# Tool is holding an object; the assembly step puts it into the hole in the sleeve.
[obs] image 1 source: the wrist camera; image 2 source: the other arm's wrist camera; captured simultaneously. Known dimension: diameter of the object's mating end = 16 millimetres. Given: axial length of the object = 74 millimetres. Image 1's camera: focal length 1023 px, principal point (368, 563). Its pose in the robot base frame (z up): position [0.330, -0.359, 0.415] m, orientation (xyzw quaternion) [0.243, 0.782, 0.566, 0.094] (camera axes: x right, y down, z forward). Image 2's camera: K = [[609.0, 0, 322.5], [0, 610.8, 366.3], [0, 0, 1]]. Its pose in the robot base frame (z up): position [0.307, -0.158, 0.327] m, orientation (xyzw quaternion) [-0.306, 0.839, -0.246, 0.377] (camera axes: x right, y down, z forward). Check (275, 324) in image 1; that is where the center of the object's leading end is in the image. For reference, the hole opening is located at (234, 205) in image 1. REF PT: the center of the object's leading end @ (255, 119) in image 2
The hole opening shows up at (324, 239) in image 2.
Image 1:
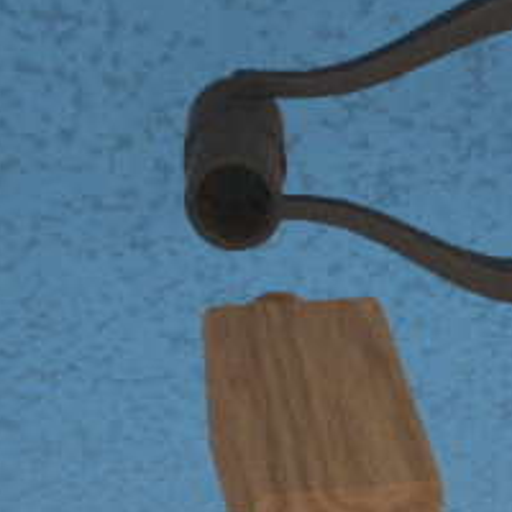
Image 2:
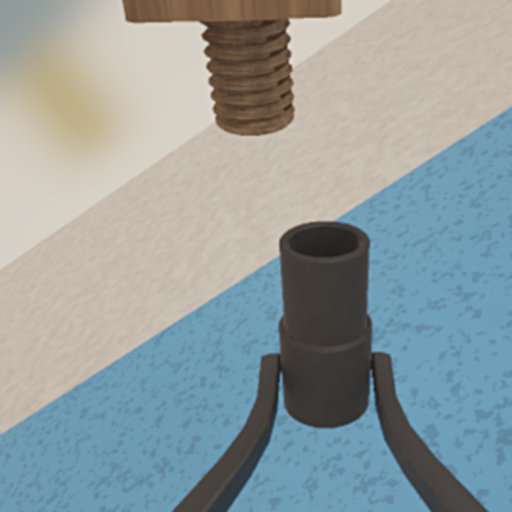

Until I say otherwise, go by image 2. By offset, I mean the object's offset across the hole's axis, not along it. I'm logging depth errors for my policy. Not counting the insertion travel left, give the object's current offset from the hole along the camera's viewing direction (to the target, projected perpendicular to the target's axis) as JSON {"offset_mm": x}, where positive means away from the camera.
{"offset_mm": -8}
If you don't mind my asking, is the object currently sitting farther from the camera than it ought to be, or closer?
closer
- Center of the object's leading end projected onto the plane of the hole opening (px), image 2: (266, 257)
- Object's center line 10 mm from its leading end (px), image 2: (249, 65)
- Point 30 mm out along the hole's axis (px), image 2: (322, 104)
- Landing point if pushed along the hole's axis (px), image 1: (272, 262)
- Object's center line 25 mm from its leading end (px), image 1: (295, 389)
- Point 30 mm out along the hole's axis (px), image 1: (232, 265)
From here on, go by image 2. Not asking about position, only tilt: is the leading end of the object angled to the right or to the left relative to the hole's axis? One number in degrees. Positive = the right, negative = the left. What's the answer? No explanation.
1
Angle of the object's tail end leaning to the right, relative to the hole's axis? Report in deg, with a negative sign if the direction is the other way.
-1
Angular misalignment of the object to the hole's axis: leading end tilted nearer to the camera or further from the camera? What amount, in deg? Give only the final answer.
7° further
